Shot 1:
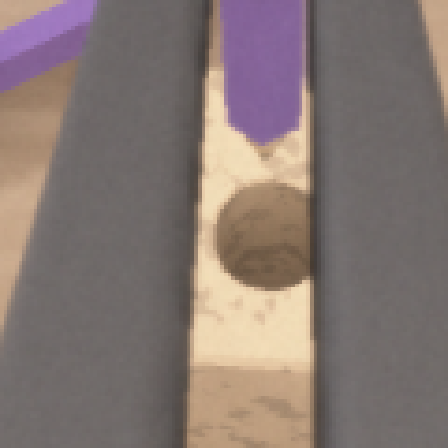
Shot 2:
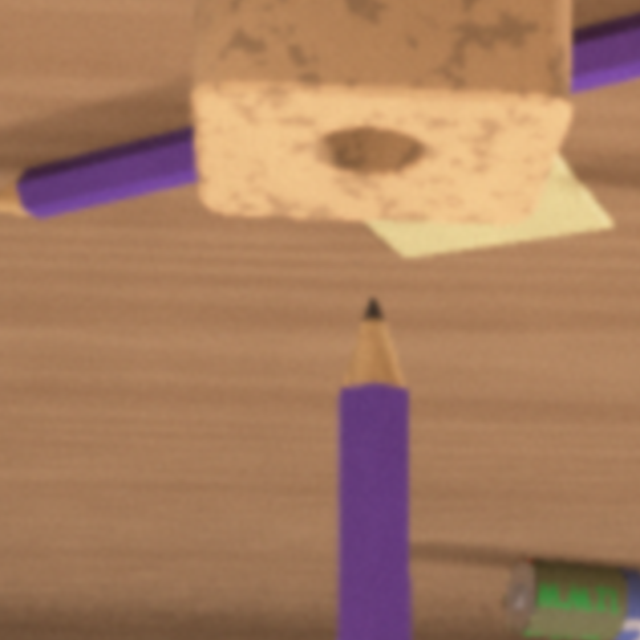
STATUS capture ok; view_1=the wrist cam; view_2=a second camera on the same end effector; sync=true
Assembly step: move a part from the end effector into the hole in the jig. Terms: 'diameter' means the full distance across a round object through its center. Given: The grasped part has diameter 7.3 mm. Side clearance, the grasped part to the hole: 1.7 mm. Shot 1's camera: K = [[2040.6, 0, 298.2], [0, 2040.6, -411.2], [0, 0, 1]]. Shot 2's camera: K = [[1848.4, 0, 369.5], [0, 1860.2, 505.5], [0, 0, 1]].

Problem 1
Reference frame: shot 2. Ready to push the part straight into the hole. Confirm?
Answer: Yes. It's lined up and straight, so push it straight in.
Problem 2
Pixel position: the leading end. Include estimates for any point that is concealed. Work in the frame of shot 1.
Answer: x=265, y=155
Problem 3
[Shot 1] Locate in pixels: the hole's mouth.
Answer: x=271, y=233
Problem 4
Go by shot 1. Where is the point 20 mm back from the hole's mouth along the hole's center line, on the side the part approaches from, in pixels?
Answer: x=275, y=129
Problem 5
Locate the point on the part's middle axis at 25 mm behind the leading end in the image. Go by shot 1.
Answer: x=263, y=14
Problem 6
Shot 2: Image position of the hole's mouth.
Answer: x=367, y=153
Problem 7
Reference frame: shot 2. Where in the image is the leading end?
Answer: x=373, y=299
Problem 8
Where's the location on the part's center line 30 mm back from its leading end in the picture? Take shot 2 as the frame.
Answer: x=373, y=615
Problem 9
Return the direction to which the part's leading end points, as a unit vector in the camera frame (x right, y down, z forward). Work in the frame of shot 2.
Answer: [0.00, -0.96, 0.27]
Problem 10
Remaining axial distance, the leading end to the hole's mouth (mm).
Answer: 14.6 mm
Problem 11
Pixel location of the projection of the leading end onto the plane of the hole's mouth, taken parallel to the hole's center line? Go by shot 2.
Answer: x=376, y=154
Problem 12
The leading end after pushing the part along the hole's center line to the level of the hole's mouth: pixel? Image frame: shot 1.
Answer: x=263, y=229
